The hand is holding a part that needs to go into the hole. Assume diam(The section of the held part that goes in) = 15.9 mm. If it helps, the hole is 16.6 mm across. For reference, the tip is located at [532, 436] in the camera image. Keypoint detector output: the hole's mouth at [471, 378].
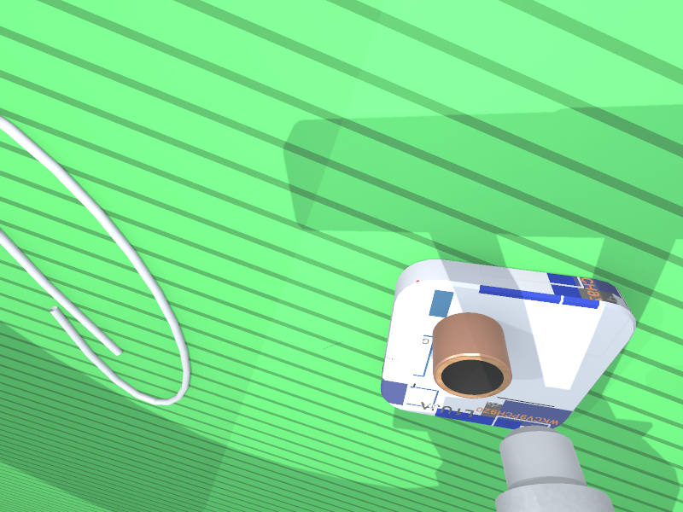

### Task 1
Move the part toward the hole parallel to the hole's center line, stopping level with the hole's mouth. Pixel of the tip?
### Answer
[519, 379]
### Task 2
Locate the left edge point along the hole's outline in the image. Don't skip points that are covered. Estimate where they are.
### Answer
[441, 379]
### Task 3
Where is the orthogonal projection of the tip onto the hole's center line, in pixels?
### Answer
[477, 432]
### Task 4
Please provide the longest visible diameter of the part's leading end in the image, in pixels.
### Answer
50 px
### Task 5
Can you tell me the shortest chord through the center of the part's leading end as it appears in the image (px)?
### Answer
20 px
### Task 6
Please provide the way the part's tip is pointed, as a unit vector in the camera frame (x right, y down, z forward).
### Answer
[0.09, -0.66, 0.74]
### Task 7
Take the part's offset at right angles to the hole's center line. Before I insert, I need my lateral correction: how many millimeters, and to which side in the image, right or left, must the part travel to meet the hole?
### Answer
12.3 mm, left
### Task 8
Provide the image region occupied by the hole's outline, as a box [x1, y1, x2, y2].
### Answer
[441, 359, 503, 394]
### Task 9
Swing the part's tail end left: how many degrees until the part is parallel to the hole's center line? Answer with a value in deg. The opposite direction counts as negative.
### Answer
3
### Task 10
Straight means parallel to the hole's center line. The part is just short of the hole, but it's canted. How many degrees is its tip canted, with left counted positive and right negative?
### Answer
+3°
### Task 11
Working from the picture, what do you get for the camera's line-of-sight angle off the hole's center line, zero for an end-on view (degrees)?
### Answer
55°
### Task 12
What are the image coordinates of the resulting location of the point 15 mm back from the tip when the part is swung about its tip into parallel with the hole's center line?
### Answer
[547, 506]
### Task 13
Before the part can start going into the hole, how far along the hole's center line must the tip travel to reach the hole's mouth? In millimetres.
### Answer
15.7 mm
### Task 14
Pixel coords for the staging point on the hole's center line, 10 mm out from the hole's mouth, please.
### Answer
[475, 411]
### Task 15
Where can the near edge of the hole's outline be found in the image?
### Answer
[467, 359]
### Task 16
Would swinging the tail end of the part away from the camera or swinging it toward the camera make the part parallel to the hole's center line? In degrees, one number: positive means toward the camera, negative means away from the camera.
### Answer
4
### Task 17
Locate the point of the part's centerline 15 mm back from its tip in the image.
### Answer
[551, 508]
